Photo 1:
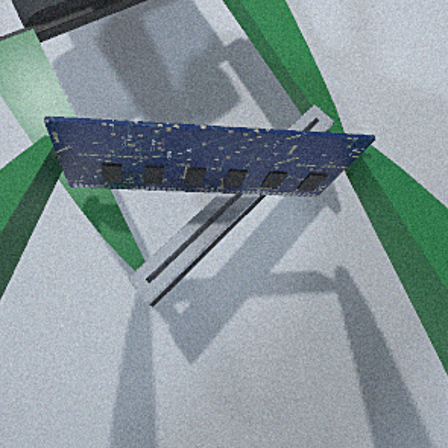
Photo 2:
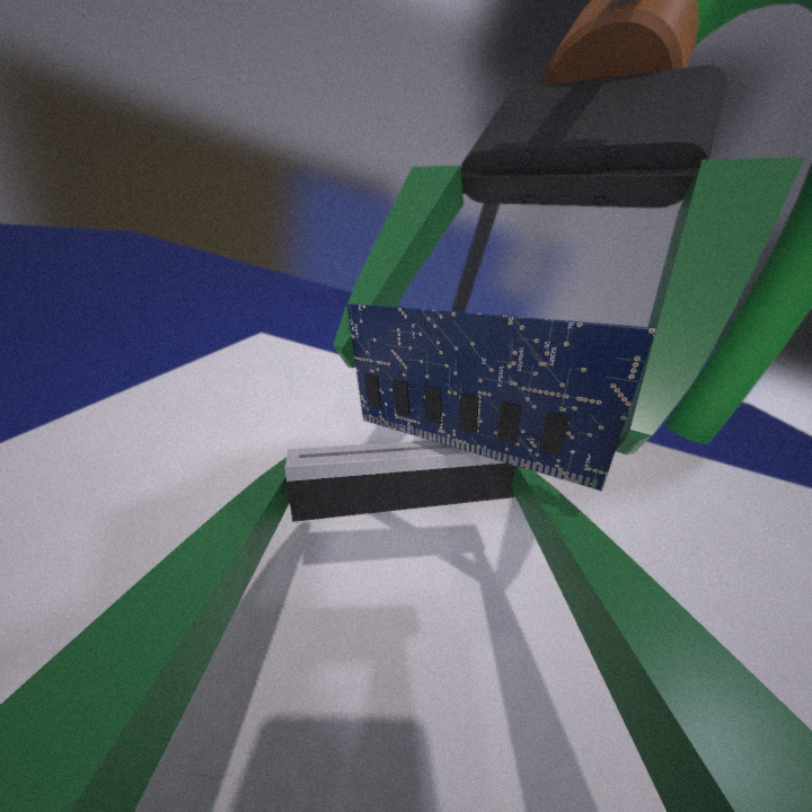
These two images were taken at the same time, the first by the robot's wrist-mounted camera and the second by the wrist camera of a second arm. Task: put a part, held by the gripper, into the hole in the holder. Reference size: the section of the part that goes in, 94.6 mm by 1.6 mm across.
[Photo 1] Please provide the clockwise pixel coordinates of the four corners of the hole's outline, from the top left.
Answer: x=149, y=275, x=313, y=119, x=317, y=123, x=153, y=280
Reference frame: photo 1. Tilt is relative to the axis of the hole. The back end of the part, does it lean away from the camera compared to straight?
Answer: Yes
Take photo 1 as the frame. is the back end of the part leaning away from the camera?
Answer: yes
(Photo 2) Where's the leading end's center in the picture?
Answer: x=461, y=448
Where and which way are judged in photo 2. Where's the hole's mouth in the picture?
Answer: x=418, y=448
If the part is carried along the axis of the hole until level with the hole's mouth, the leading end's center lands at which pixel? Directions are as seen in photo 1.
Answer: x=196, y=194
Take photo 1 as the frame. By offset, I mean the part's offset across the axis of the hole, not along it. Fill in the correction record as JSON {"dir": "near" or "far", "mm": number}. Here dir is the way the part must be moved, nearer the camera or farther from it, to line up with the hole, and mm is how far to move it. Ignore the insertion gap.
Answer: {"dir": "far", "mm": 5.2}
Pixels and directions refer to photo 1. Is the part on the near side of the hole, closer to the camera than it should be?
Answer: Yes
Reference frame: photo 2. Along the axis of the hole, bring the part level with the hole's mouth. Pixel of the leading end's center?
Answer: x=459, y=462
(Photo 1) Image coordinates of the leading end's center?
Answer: x=197, y=190
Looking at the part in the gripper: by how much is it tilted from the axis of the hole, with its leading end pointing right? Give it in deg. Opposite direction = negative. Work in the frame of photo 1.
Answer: -4
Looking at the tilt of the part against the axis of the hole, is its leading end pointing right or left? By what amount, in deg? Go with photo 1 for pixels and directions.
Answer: left, 4°
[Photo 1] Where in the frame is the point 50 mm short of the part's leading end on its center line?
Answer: x=216, y=130
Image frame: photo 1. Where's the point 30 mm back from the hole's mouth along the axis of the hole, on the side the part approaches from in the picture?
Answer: x=250, y=168
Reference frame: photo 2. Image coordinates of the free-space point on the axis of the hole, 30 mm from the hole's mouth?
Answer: x=425, y=382
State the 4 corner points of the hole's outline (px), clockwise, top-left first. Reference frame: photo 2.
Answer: x=304, y=454, x=516, y=440, x=518, y=442, x=303, y=457
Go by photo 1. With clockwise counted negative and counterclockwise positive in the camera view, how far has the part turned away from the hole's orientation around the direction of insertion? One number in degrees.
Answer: -43°
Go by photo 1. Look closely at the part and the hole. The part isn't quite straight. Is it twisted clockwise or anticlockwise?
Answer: clockwise
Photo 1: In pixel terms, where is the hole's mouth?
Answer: x=241, y=192
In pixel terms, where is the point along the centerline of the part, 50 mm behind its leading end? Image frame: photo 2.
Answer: x=466, y=318
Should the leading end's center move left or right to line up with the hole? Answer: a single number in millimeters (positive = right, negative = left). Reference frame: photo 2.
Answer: -16.9
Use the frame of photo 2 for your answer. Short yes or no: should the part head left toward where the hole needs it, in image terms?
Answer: Yes
